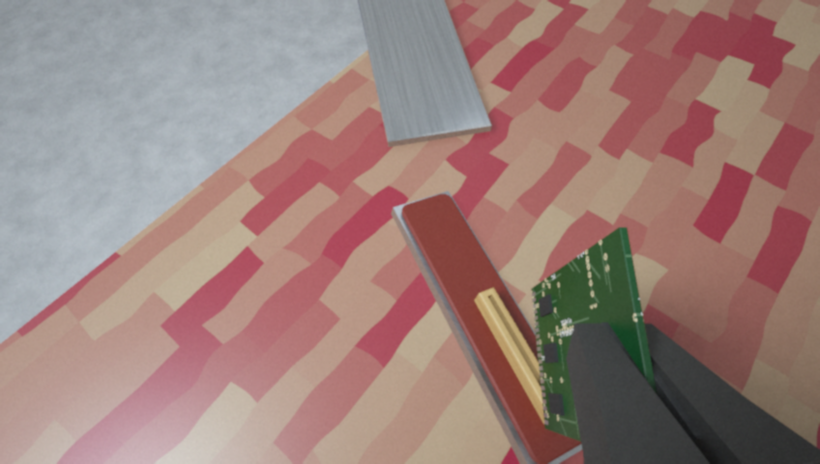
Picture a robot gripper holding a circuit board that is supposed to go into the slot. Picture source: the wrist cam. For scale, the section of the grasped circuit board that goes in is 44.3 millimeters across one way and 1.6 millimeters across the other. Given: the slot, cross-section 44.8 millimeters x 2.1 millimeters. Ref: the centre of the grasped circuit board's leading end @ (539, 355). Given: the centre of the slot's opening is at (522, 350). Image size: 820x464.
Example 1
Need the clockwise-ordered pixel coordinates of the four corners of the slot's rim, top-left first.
(487, 296), (492, 294), (561, 412), (556, 414)
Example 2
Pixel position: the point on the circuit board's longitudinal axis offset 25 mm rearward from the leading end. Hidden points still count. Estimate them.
(567, 350)
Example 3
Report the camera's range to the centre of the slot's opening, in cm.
15.9 cm
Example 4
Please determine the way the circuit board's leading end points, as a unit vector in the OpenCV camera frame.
[0.00, 0.32, 0.95]
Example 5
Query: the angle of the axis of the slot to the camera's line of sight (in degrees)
27
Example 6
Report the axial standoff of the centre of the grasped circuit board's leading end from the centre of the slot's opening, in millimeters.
7.7
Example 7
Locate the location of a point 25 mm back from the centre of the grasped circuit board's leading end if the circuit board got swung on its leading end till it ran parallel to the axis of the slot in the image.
(574, 329)
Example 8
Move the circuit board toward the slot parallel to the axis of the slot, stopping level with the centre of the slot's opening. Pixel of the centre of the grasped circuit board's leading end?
(531, 361)
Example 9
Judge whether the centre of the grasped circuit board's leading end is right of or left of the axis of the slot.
right
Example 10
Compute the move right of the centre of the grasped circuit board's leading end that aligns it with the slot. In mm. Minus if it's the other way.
-2.7
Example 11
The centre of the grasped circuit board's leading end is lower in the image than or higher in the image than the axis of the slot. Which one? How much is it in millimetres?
3.7 mm lower
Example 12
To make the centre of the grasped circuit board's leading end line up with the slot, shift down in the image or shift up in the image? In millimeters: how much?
3.7 mm up
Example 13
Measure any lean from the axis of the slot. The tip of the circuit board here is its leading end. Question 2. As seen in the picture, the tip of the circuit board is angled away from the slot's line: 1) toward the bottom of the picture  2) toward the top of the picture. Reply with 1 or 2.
2
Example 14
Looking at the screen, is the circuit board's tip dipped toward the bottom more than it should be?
No
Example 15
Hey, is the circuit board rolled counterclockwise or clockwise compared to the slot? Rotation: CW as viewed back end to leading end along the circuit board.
clockwise
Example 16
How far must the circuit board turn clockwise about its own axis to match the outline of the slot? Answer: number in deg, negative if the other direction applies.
-24
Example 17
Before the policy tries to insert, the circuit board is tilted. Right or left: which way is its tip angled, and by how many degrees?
Right, 7 degrees
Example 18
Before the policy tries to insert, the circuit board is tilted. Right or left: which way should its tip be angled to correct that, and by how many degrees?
Left, 7 degrees
